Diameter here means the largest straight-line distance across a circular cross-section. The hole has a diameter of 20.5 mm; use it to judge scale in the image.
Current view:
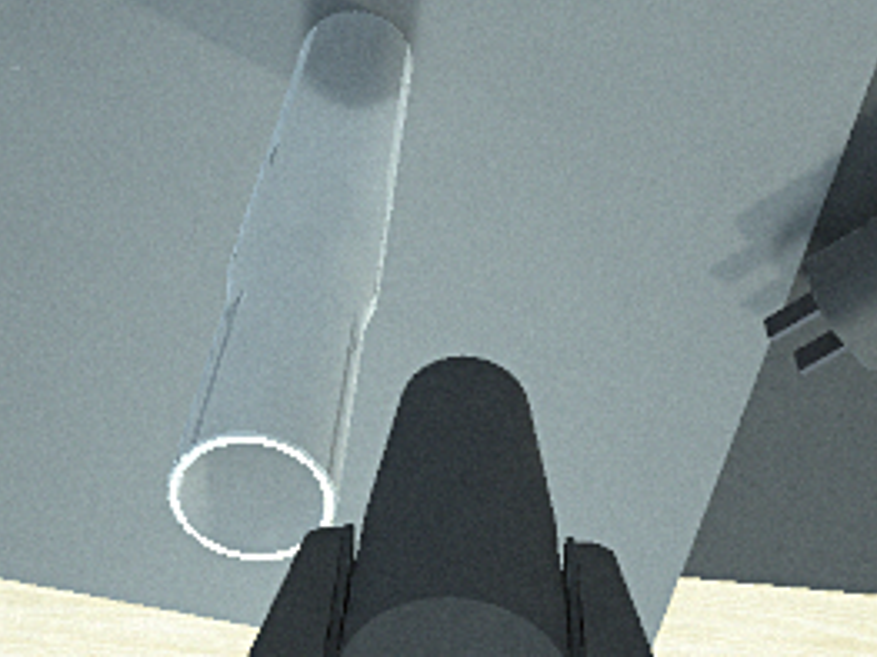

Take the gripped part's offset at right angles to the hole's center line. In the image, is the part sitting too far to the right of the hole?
Yes
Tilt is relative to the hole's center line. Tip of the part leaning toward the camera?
No
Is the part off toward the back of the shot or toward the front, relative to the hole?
Toward the front
